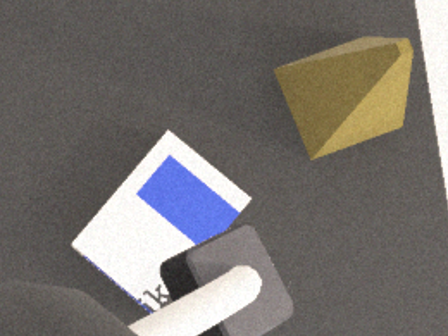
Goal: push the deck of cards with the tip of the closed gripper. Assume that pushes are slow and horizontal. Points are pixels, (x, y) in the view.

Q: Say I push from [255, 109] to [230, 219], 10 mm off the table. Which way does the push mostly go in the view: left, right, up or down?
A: down

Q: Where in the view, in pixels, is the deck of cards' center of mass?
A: [160, 222]

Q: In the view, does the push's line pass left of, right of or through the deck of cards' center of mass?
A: Right of it

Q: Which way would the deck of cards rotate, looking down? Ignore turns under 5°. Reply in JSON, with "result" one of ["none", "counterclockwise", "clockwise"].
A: {"result": "clockwise"}
